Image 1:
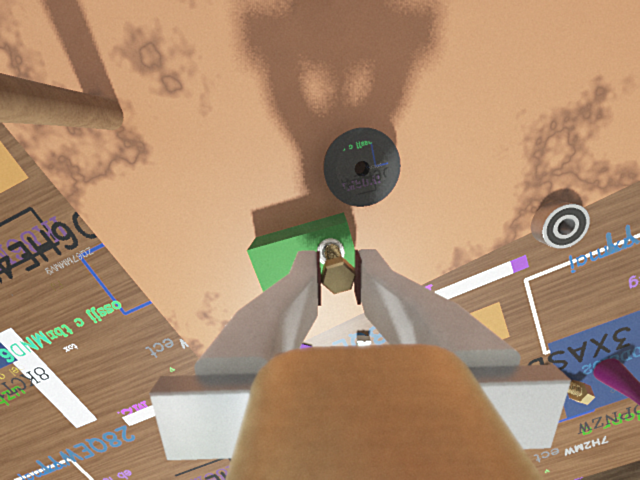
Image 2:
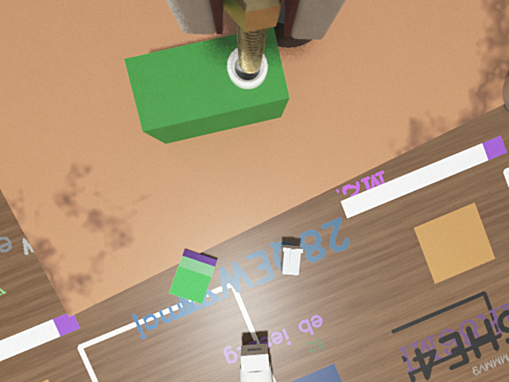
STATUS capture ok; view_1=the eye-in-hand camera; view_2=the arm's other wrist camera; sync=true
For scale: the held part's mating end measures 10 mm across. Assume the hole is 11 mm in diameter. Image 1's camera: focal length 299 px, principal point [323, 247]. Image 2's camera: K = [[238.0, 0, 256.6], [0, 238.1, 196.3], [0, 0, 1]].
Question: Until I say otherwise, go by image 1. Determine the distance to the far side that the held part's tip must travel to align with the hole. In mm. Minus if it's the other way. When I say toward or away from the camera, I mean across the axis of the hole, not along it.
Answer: 1.1

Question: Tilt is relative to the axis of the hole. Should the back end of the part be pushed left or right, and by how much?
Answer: Left, 2.1°

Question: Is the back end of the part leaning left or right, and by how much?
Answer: Right, 2.1°
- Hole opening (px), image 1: [330, 253]
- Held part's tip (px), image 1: [332, 251]
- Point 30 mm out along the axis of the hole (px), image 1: [332, 272]
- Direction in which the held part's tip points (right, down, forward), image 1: [-0.05, -0.32, 0.95]
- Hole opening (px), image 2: [247, 65]
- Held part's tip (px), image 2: [249, 62]
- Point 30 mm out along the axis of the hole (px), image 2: [246, 11]
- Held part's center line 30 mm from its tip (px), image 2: [253, 6]
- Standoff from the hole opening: 0.3 mm
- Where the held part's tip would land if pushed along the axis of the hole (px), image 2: [249, 62]
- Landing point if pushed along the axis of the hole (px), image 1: [332, 251]
